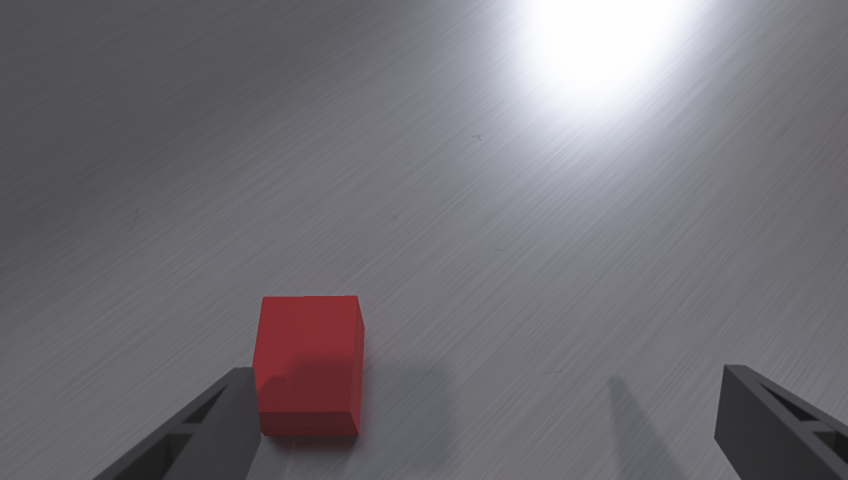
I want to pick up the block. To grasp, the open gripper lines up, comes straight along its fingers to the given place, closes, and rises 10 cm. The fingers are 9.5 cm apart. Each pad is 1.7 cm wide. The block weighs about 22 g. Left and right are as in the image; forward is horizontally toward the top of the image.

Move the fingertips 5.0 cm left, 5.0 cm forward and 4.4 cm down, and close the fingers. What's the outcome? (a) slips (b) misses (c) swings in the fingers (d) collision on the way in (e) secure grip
e

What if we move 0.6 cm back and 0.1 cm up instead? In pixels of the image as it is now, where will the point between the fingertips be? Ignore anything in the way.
(488, 430)

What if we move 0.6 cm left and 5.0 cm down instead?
(452, 462)

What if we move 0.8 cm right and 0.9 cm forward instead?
(522, 363)

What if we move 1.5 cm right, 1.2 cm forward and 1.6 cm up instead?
(566, 315)

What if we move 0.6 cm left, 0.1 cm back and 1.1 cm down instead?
(454, 424)

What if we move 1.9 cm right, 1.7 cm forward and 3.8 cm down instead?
(545, 387)

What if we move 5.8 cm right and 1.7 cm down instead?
(737, 425)

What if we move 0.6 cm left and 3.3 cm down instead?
(454, 445)
